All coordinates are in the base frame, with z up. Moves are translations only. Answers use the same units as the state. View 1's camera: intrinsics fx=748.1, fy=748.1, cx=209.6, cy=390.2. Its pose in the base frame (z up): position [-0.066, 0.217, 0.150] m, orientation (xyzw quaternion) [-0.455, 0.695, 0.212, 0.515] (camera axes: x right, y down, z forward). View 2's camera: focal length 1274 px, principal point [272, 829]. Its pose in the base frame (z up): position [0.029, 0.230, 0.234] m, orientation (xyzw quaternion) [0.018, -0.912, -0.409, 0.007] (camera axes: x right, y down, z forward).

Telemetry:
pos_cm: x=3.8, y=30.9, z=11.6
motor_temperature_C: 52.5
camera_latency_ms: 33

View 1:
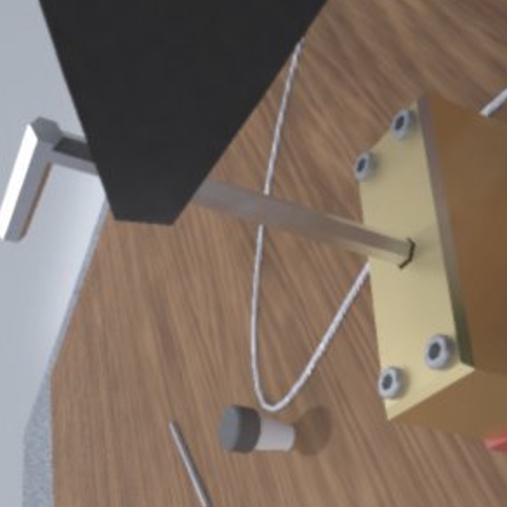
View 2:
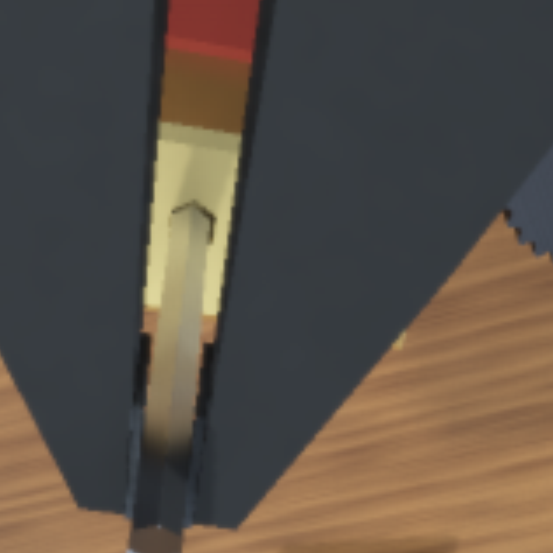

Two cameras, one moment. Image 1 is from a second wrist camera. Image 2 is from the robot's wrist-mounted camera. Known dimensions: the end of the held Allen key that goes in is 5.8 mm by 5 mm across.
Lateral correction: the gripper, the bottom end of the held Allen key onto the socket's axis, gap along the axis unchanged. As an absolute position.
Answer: x=3.8, y=30.9, z=11.6
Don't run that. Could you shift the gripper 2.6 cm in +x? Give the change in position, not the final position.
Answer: x=2.6, y=0.0, z=0.0
